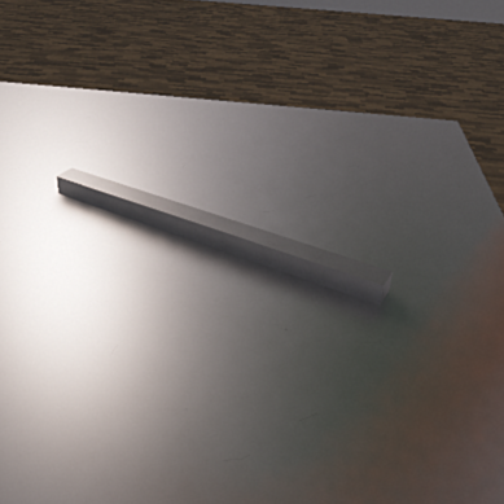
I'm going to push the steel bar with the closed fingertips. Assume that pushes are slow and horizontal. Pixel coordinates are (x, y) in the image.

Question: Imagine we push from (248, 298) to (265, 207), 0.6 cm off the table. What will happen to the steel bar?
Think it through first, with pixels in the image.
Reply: In the image, it goes mostly up.
The center of mass is at (208, 228).
The push's line passes right of the center of mass.
Pushing up, right of the center of mass, turns it counterclockwise.
Answer: It slides, and turns counterclockwise by about 30° (seen from above).
